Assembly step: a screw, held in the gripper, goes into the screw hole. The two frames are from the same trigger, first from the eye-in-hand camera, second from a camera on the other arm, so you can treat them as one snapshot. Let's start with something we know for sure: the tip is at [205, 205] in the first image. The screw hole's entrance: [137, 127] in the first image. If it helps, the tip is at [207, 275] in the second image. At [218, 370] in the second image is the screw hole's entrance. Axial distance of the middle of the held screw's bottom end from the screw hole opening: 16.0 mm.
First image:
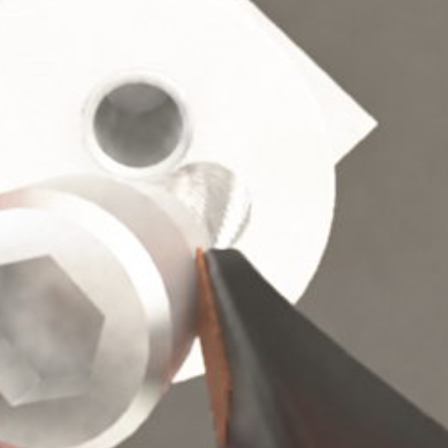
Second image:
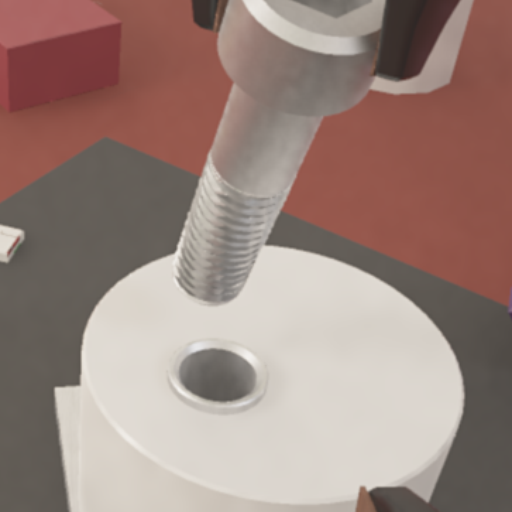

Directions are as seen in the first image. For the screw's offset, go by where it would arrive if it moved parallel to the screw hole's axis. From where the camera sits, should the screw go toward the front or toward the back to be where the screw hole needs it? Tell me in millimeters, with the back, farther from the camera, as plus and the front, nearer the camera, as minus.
-14.4 mm
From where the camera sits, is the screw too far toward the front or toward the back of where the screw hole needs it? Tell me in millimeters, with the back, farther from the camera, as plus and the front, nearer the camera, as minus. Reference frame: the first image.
+14.4 mm
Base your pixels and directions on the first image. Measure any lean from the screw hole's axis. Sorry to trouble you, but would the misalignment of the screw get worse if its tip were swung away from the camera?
Yes
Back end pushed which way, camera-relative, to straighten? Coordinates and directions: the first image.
Away from the camera.
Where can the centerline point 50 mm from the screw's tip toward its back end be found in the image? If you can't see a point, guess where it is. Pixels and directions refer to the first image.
[140, 252]
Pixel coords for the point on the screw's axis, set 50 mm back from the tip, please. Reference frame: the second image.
[258, 148]
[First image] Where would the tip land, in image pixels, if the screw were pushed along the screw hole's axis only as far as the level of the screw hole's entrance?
[200, 181]
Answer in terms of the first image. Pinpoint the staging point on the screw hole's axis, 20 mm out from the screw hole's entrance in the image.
[137, 153]
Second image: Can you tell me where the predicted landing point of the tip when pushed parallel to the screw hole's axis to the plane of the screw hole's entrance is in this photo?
[201, 322]
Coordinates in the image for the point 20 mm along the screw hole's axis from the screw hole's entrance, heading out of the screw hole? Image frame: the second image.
[227, 310]
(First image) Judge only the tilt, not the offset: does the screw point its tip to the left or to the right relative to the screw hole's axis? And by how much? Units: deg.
right, 15°
